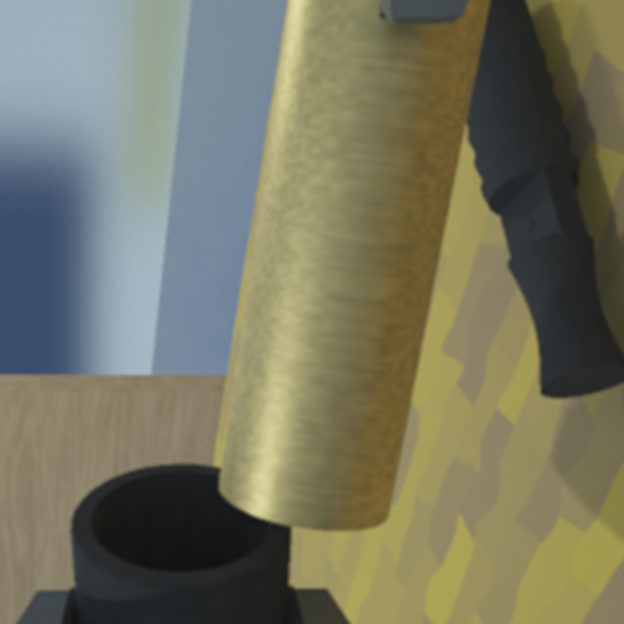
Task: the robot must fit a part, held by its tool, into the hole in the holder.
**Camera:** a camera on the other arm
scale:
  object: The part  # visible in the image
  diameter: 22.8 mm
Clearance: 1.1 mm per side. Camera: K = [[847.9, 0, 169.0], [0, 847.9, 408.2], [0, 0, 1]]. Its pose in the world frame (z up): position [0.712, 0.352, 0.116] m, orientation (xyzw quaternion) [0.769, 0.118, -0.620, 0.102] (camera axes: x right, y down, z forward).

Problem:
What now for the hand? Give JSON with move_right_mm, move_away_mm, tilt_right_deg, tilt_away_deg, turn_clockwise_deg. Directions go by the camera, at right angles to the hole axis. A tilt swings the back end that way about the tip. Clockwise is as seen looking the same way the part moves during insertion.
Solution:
{"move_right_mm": -16.5, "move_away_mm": 0.5, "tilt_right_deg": -7, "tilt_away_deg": -12, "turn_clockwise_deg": 0}
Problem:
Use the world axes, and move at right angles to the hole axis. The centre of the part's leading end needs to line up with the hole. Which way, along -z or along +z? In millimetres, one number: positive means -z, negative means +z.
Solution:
-15.6
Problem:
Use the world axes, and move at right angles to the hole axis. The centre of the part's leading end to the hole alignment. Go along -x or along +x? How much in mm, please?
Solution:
-x, 5.2 mm
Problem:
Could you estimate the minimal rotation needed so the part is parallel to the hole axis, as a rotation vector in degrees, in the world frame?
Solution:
[10, 0, -10]
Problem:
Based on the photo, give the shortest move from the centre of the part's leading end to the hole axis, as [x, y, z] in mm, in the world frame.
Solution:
[-5.2, -0.9, 15.6]
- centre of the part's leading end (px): (303, 497)
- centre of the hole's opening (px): (180, 517)
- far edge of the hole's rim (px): (187, 471)
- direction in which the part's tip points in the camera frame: [-0.12, 0.96, 0.24]
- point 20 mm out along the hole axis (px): (179, 385)
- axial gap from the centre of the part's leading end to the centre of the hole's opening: 4.1 mm
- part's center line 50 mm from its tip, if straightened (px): (327, 104)
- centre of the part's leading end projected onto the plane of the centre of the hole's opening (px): (301, 523)
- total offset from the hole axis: 16.5 mm
